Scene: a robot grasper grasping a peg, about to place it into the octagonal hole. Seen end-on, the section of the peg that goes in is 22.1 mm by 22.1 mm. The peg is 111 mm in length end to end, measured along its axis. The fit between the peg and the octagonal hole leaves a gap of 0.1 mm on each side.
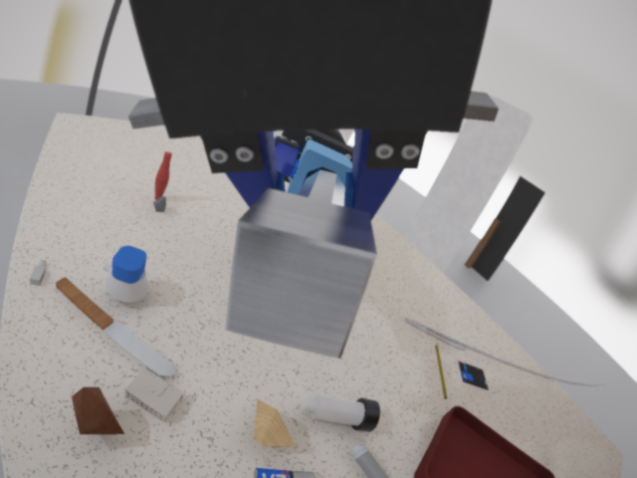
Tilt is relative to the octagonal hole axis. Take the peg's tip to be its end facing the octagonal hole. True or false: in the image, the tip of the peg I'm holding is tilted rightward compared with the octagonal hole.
True

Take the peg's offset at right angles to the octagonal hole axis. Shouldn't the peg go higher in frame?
No

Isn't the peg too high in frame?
Yes
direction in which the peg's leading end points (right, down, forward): [0.10, -0.37, 0.93]
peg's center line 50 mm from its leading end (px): (315, 220)
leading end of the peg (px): (324, 191)
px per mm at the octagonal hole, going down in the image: 1.6
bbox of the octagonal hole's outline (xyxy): [302, 167, 340, 204]
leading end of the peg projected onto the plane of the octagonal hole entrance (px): (323, 183)

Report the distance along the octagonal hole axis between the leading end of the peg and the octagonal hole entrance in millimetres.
Unclear when looking along the axis: roughly 11 to 33 mm. A look from the side would settle it.
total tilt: 6°
